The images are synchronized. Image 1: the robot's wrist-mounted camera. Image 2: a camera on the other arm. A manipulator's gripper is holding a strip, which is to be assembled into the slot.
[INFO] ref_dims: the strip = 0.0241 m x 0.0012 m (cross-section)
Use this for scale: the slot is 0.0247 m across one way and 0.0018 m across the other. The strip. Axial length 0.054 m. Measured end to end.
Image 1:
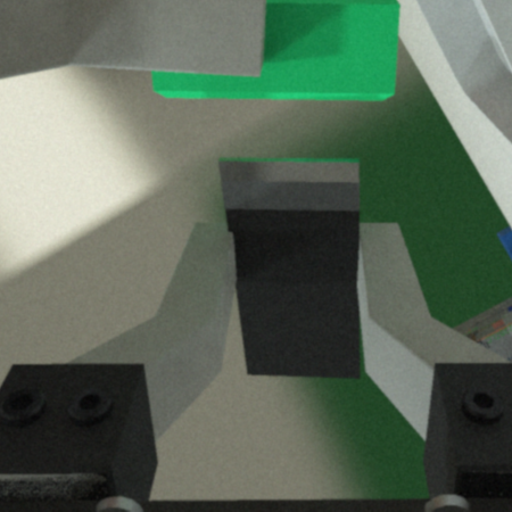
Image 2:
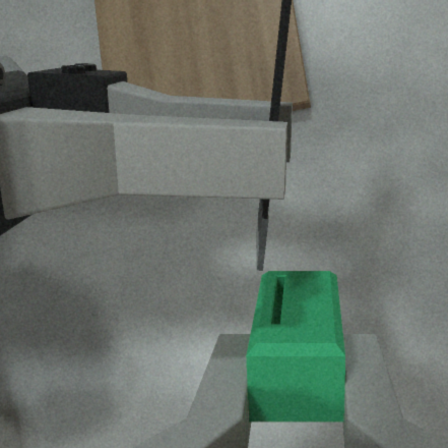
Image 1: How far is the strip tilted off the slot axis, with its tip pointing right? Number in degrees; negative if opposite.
-3

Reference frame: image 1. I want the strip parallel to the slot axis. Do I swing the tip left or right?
Right

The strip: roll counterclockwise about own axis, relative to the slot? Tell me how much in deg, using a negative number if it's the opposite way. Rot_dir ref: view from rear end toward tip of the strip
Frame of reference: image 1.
5

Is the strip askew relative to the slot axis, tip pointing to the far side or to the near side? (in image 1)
Near side

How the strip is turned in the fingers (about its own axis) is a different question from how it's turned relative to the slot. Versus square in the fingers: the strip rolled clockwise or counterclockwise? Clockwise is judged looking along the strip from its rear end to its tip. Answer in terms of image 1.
Counterclockwise

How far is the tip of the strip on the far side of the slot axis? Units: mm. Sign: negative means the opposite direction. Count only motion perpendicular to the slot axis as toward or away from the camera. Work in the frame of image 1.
-4

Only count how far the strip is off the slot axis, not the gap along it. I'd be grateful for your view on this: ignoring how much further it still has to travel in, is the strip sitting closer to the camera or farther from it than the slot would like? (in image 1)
closer

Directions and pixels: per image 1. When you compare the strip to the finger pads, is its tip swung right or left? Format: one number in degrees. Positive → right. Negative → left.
-3

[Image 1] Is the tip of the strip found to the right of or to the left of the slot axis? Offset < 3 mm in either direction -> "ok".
ok
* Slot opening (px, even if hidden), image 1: (291, 93)
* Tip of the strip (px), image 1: (288, 159)
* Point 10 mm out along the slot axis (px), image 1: (291, 148)
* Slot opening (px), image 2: (278, 297)
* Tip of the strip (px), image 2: (259, 251)
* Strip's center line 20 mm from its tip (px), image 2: (269, 153)
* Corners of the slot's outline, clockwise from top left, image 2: (277, 275), (284, 275), (280, 323), (271, 323)
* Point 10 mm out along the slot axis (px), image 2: (277, 253)
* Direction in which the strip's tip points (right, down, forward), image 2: [-0.13, 0.93, 0.34]
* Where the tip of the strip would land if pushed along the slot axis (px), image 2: (260, 298)
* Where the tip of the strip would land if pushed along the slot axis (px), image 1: (288, 100)

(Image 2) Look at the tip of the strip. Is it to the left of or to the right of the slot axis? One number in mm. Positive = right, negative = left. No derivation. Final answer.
-4
